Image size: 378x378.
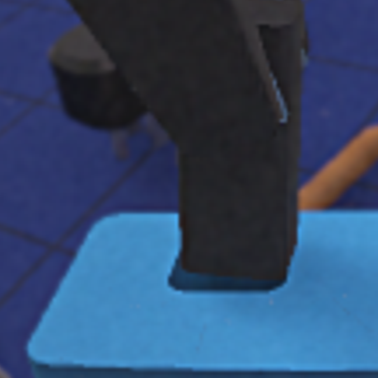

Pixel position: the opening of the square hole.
(232, 259)
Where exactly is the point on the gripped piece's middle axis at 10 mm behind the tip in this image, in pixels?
(240, 163)
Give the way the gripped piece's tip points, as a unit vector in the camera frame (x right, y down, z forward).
[-0.05, 0.94, 0.34]
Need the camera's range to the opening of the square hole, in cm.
10.3 cm
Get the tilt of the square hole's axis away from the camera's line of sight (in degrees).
59 degrees
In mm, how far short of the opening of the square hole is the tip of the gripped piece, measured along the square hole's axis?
1 mm
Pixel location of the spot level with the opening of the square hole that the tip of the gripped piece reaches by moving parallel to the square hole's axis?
(242, 264)
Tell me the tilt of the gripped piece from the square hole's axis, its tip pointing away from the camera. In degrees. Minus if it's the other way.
-3
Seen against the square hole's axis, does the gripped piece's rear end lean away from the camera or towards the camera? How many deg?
away, 3 degrees
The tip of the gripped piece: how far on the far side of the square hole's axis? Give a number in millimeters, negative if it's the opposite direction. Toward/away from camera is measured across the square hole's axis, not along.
-1
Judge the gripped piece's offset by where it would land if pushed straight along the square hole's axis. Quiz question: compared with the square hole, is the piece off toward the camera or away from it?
Toward it
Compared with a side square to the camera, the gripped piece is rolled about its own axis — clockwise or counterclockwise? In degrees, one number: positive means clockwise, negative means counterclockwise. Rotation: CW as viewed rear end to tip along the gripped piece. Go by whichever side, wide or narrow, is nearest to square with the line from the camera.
11
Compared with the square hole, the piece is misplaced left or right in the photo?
Right
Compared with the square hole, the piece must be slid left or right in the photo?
Left
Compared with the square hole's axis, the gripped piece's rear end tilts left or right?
right
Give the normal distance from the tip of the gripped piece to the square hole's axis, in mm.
1 mm
